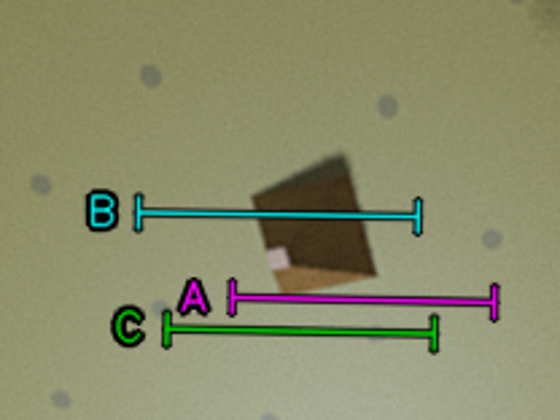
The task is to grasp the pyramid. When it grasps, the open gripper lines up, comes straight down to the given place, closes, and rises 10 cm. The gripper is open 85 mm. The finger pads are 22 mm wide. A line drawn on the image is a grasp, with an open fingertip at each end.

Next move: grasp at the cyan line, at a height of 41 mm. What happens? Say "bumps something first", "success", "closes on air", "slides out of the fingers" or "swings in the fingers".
success
